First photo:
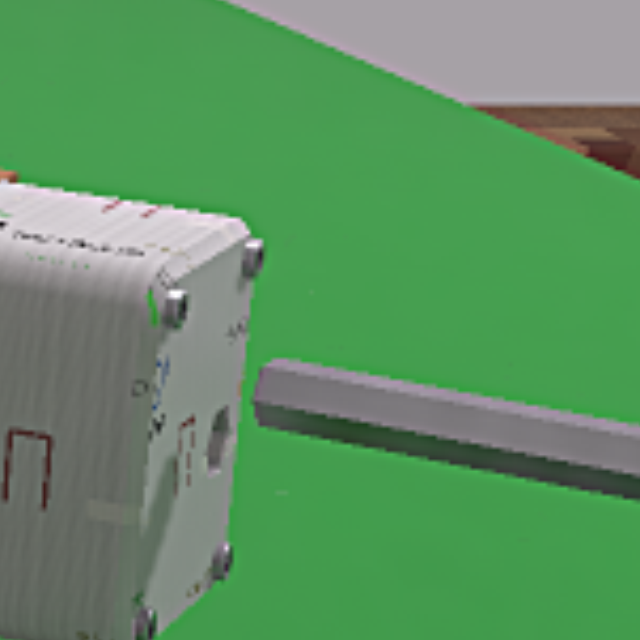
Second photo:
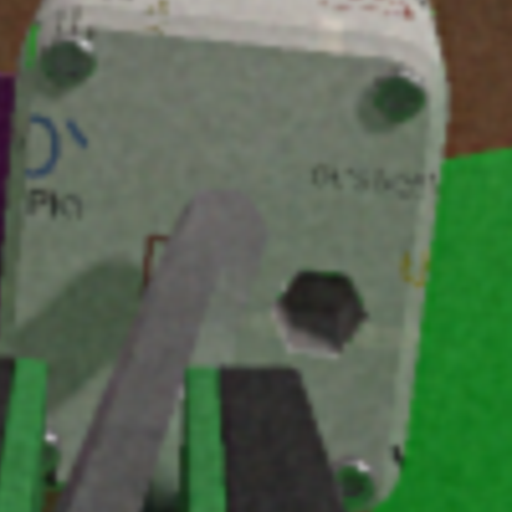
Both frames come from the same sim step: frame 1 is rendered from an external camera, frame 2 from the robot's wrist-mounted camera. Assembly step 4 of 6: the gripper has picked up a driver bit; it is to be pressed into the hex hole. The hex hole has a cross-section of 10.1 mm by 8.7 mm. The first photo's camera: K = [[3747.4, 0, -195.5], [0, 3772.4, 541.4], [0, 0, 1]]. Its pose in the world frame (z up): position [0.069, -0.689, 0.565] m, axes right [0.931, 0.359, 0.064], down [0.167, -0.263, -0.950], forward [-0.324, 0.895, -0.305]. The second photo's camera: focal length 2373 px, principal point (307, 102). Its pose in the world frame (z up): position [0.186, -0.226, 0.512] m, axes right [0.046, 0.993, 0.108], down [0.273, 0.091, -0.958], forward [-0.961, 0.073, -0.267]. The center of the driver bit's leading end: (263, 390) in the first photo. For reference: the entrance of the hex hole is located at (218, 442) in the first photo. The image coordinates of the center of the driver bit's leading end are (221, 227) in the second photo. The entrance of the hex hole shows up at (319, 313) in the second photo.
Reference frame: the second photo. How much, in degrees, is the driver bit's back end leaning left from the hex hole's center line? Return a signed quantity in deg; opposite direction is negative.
4
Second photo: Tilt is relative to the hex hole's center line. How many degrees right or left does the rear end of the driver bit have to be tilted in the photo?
4° right.
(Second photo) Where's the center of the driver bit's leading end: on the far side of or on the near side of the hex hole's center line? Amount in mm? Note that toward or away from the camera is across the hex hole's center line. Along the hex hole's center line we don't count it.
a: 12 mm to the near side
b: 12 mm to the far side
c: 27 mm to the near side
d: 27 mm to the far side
a
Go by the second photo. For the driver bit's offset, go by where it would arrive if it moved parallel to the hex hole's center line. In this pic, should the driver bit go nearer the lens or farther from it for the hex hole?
Farther
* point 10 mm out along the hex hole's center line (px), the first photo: (288, 454)
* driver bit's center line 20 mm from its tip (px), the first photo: (406, 418)
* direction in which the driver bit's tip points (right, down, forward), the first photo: [-0.88, -0.20, 0.43]
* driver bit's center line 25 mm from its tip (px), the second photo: (191, 313)
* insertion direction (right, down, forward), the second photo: [0.00, -0.27, 0.96]
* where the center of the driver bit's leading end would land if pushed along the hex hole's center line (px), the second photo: (224, 200)
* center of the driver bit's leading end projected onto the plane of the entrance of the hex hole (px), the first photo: (201, 380)
